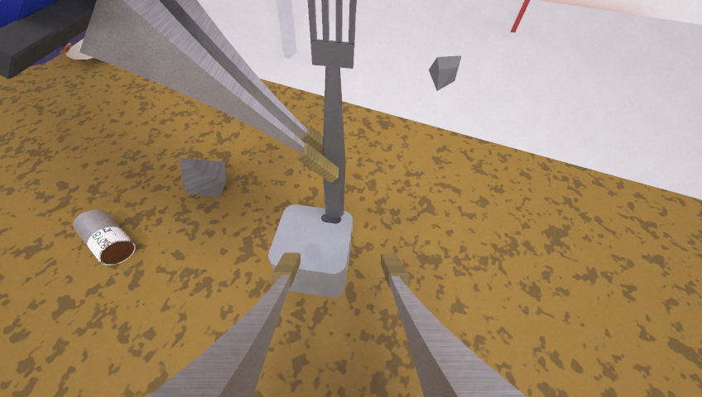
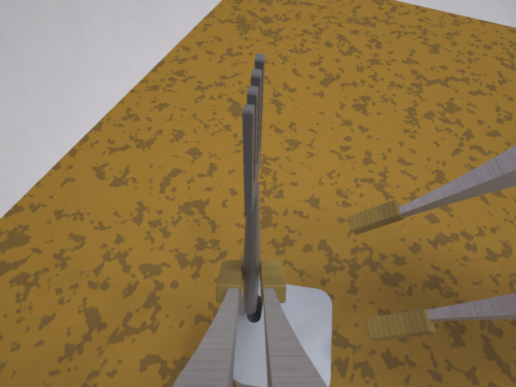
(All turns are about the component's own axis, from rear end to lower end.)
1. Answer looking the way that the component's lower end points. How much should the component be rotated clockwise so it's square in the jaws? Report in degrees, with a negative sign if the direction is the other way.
-8
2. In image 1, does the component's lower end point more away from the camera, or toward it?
Away
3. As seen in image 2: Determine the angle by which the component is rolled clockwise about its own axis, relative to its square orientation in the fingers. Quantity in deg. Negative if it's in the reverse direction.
8
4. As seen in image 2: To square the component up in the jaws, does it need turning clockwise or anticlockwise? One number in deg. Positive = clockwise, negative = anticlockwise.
-8
